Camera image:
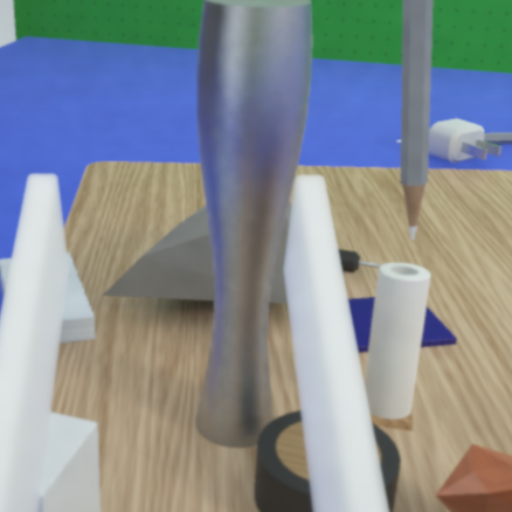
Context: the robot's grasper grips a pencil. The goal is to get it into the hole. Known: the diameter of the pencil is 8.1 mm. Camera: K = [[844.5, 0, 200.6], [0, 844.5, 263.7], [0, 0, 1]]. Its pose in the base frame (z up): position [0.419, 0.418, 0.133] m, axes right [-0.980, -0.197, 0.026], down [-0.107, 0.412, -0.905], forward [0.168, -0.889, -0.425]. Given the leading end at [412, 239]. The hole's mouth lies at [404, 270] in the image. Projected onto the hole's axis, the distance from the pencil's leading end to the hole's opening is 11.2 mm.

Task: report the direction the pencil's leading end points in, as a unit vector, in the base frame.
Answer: [-0.11, 0.05, -0.99]
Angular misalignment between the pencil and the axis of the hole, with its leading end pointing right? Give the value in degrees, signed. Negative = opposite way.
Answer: 5.9
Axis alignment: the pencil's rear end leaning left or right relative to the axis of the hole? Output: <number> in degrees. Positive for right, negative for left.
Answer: -5.9
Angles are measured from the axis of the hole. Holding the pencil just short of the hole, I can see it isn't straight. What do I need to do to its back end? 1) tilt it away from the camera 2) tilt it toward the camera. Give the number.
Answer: 1
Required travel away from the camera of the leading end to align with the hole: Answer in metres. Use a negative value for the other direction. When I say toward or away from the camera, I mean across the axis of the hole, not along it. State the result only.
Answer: 0.0026
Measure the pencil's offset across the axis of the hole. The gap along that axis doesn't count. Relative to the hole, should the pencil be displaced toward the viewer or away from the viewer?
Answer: Away from the viewer
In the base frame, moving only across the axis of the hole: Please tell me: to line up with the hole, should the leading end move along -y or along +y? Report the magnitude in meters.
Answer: 0.0026 m -y
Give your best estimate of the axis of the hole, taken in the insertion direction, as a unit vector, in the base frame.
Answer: [0.00, 0.11, -0.99]
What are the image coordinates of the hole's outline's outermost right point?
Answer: [419, 272]
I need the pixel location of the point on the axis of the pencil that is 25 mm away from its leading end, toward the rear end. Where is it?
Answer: [414, 160]
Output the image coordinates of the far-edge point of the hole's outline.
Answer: [405, 266]
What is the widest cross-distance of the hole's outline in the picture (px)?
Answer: 29
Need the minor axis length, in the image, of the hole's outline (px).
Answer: 9
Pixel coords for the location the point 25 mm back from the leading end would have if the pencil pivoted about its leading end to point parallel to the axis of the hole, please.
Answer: [423, 159]
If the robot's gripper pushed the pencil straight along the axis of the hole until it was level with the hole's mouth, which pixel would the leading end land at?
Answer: [408, 273]
